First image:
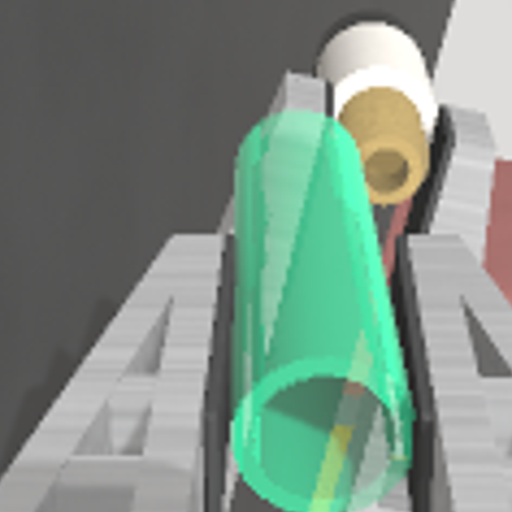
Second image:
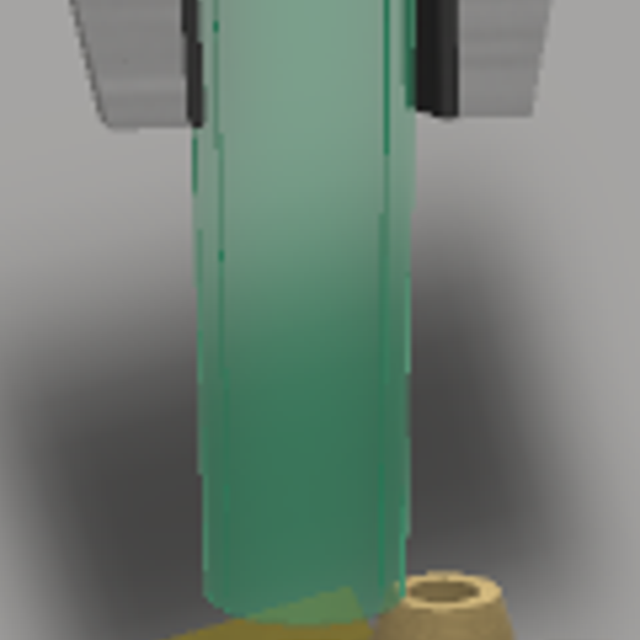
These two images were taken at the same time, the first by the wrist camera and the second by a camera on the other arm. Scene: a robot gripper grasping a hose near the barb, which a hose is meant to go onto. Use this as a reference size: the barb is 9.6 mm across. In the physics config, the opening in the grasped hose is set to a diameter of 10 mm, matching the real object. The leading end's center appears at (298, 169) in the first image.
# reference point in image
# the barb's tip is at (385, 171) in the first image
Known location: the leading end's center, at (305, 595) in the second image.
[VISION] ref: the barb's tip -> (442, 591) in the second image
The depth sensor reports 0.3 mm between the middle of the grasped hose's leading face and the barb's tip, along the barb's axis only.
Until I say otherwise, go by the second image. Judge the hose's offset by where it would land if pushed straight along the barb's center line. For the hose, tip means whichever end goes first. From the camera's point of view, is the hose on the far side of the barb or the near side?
The near side
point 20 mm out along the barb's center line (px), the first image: (398, 246)
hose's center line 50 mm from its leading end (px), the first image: (320, 404)
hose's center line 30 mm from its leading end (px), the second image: (302, 105)
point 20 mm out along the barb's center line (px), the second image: (441, 280)
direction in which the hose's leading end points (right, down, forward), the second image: [-0.02, 0.92, 0.39]
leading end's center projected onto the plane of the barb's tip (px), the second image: (305, 600)
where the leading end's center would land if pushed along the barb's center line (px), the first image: (298, 168)
